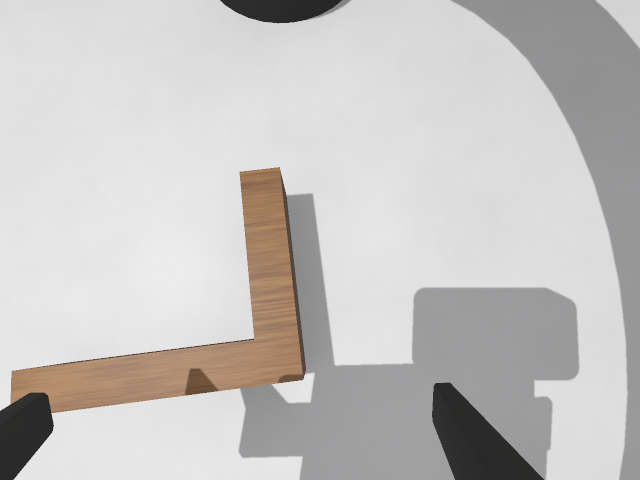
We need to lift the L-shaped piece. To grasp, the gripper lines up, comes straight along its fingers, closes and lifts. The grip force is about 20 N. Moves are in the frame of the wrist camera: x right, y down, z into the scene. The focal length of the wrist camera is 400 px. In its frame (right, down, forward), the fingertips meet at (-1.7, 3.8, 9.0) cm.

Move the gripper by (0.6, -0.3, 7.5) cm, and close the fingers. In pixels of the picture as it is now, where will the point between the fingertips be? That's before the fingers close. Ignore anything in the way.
(291, 322)

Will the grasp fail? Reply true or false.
true
